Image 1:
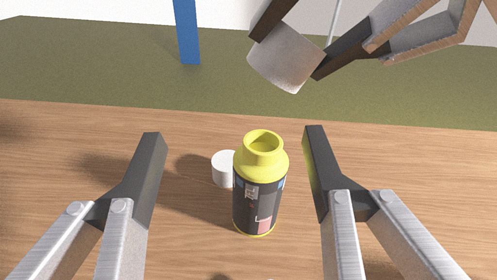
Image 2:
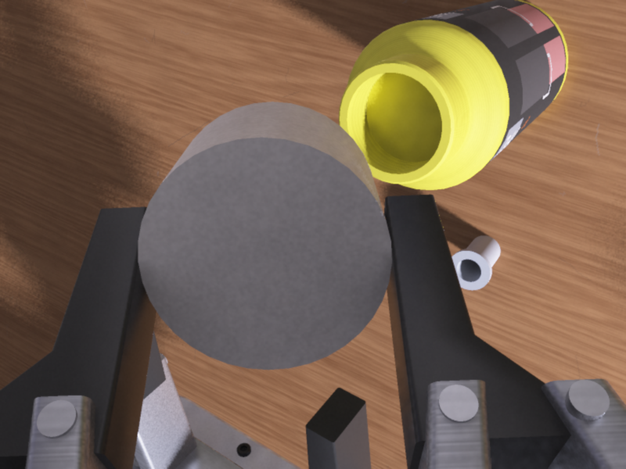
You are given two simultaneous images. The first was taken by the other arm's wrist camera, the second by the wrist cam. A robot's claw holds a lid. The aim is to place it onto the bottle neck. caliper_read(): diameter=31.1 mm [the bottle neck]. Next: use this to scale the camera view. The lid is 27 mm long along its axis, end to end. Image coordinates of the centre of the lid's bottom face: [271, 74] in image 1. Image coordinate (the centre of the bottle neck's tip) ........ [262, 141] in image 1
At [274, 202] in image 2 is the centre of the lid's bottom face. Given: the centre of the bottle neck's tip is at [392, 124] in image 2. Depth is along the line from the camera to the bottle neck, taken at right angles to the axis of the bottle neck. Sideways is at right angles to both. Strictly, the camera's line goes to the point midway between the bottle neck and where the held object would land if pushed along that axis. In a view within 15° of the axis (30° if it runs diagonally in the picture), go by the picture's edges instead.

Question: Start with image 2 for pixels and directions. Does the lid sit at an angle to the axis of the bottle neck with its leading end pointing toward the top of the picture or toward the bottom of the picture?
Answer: up
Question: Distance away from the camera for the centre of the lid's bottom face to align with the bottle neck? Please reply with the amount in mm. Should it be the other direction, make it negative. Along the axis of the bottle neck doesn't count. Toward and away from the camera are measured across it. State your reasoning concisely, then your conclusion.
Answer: Image 2: leading end at [274, 202], bottle neck at [392, 124]
Image 1: leading end at [271, 74], bottle neck at [262, 141]
Let g be the gap along the axis, d the offset away from image 2's camera, and s the offset downward in image 2
s ≈ 2.0 mm
In image 2 it looks 25.4 mm out along the axis: 0.45 g + 0.89 d - 0.01 s = 25.4
In image 1 it looks 40.3 mm out along the axis: 0.77 g - 0.47 d - 0.42 s = 40.3
Solving: g = 54.2 mm, d = 1.2 mm
So: -1.2
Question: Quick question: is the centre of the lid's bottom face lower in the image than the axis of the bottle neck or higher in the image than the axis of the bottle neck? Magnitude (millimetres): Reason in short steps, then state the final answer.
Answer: Leading end at [274, 202], bottle neck at [392, 124]
Gap along the axis ≈ 53.9 mm
Pushed straight on, it lands at [392, 134]
Its miss has a component of 8.0 px toward the bottom of the picture
Scale that way ≈ 4.03 px/mm
Offset = 8.0 / 4.03 = 2.0 mm
So: lower, 2.0 mm
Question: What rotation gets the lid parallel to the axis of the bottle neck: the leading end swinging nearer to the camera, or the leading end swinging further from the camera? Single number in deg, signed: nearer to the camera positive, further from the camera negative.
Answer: 27
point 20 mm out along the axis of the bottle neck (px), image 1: [265, 119]
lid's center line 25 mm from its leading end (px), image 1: [298, 37]
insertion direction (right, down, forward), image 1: [-0.05, 0.77, 0.63]
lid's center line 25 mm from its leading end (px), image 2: [266, 256]
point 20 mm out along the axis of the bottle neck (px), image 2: [357, 144]
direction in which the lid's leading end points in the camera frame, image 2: [0.00, -0.37, 0.93]
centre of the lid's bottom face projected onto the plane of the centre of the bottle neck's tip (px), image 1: [263, 143]
